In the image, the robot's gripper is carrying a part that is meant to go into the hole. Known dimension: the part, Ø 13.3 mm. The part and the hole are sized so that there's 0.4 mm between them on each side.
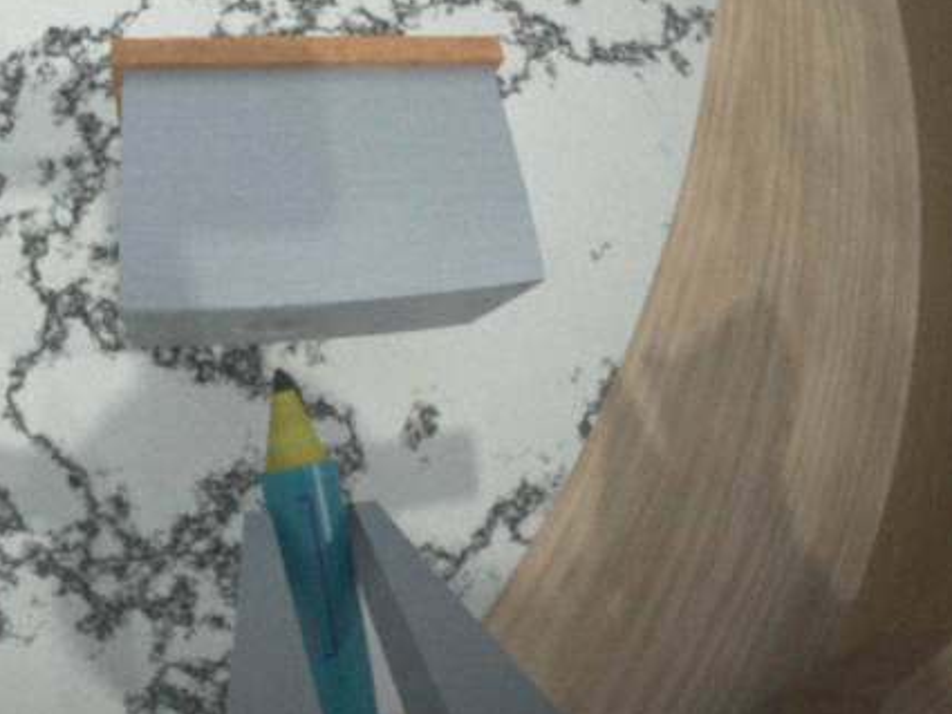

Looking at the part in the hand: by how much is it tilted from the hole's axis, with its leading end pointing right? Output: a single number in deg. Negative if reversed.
-7.5
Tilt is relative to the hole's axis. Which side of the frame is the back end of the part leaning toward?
Right
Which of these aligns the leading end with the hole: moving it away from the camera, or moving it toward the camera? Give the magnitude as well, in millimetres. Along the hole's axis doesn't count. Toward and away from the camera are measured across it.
Unclear from this view: somewhere between 9 mm toward and 1 mm away. A closer look or another angle would help.
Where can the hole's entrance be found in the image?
(276, 327)
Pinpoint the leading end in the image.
(278, 368)
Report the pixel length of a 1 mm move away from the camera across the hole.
1.0
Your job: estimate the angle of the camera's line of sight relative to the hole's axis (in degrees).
79.5 degrees
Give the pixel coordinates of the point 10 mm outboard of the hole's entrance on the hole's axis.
(279, 382)
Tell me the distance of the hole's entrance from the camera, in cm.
12.1 cm
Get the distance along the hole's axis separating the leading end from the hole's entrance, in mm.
7 mm
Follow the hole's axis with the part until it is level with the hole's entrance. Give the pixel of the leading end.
(275, 328)
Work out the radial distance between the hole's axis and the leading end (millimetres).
0 mm
